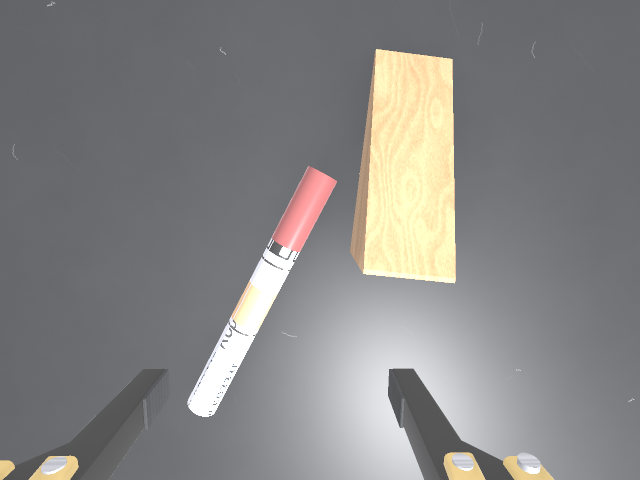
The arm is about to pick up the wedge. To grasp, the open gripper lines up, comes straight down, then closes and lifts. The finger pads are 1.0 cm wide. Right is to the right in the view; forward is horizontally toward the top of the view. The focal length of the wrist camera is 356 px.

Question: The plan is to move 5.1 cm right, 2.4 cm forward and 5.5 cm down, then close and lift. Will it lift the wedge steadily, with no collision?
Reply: No

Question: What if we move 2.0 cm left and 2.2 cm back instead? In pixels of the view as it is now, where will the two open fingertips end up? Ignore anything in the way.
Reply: (116, 440) and (331, 439)

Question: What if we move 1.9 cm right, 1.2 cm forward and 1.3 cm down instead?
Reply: (230, 333) and (431, 334)
